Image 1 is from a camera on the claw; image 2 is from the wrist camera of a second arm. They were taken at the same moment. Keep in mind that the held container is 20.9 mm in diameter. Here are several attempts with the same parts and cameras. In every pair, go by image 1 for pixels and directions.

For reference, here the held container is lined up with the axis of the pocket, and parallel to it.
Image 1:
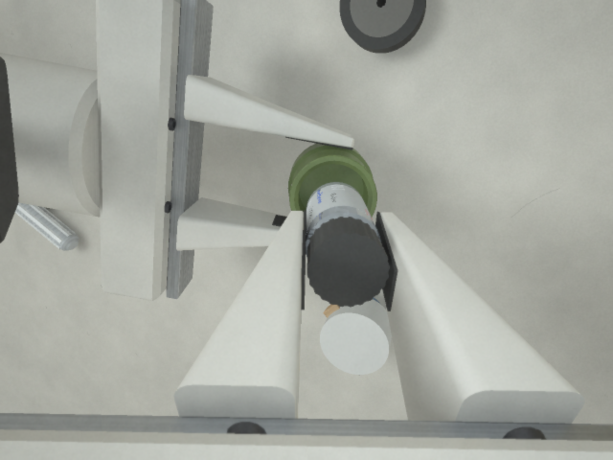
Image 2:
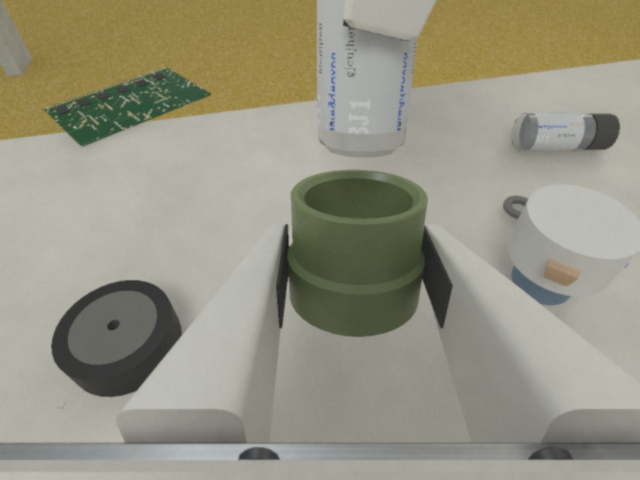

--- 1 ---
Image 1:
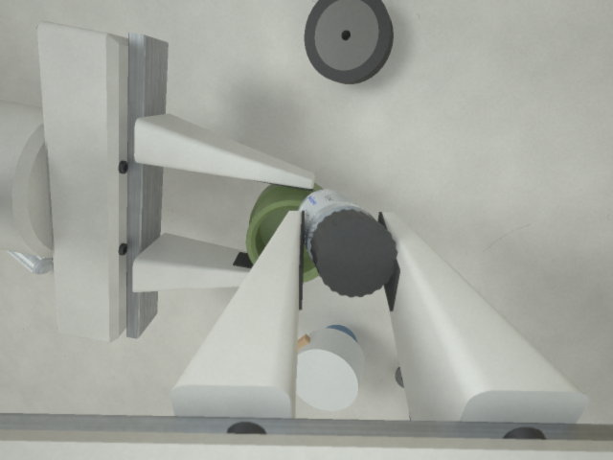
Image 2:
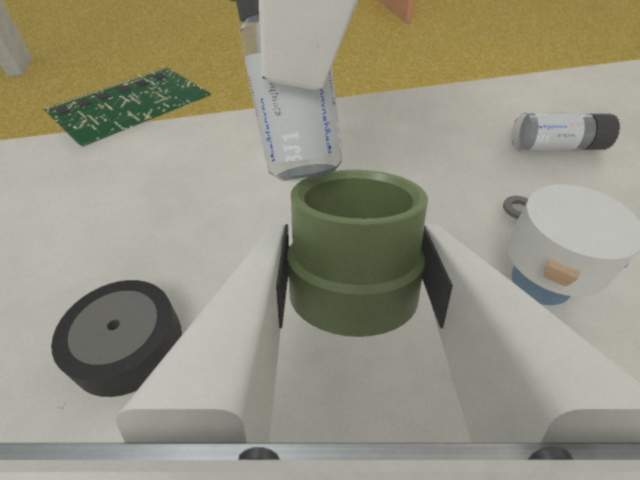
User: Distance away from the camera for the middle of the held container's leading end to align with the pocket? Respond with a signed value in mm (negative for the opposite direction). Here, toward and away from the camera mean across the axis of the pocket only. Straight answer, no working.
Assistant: +11.9
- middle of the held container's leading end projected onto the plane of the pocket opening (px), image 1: (324, 215)
